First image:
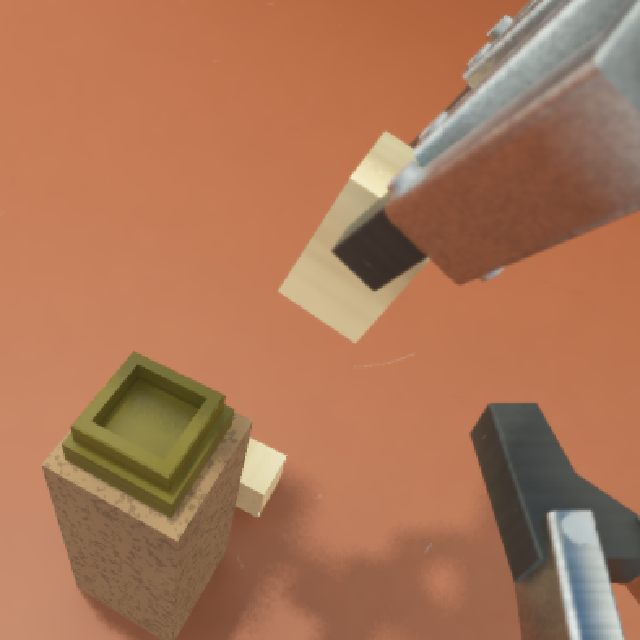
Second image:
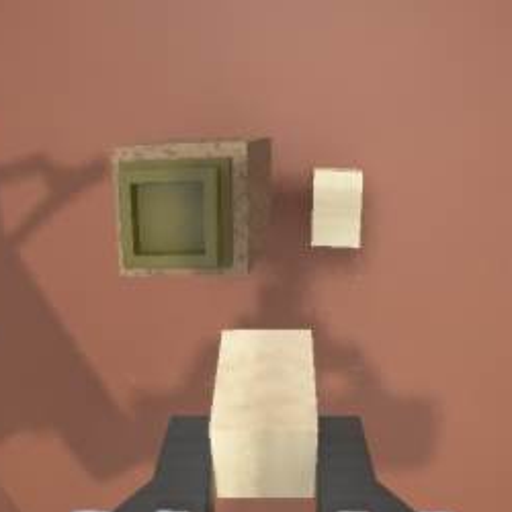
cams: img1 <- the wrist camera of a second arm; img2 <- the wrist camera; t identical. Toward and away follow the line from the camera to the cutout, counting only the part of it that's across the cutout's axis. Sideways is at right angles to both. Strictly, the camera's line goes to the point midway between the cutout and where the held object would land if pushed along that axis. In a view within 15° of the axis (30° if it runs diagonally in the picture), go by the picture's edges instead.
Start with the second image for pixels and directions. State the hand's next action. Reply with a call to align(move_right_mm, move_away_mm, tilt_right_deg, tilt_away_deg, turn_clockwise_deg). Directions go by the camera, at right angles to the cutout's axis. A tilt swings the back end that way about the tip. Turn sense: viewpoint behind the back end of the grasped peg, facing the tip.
align(-38.8, -7.9, -11, -11, 0)
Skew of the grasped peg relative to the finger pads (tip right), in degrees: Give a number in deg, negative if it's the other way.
0.0
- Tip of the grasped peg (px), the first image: [333, 291]
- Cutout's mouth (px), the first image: [150, 409]
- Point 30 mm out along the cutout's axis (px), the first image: [148, 322]
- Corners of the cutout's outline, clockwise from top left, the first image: [137, 364], [207, 398], [164, 459], [90, 421]
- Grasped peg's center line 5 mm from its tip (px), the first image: [344, 275]
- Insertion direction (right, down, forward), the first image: [-0.05, 0.61, 0.79]
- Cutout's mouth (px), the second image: [167, 219]
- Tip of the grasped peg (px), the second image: [267, 364]
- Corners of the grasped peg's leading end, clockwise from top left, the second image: [222, 330], [311, 330], [308, 396], [227, 396]
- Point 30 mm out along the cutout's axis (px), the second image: [133, 242]
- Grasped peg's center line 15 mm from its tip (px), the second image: [266, 411]
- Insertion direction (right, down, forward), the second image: [0.06, -0.44, 0.90]
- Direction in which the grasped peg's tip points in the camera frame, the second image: [0.00, -0.66, 0.75]
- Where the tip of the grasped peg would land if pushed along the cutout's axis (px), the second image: [276, 321]
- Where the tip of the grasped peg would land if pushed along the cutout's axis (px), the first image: [307, 376]
